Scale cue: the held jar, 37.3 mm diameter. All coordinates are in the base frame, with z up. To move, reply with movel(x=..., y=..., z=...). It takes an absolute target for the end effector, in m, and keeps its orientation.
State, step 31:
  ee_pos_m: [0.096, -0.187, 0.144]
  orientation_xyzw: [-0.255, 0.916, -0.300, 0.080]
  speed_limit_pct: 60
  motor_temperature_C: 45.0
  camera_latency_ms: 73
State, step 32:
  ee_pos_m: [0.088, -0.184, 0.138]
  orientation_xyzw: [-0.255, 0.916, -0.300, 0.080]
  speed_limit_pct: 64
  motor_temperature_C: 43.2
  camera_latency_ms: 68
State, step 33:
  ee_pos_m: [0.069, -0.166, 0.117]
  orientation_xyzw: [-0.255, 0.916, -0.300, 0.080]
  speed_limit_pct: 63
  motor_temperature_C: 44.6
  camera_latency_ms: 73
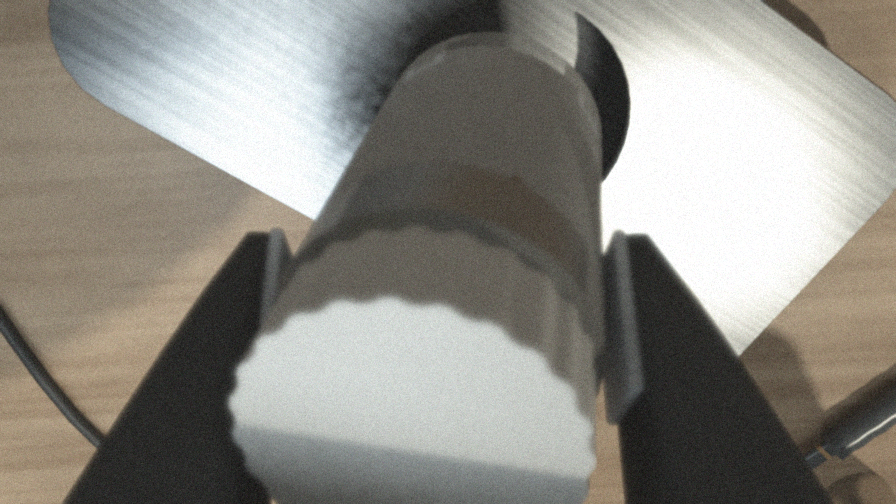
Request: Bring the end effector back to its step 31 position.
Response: movel(x=0.096, y=-0.187, z=0.144)
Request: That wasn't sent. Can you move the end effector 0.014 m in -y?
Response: movel(x=0.069, y=-0.180, z=0.117)
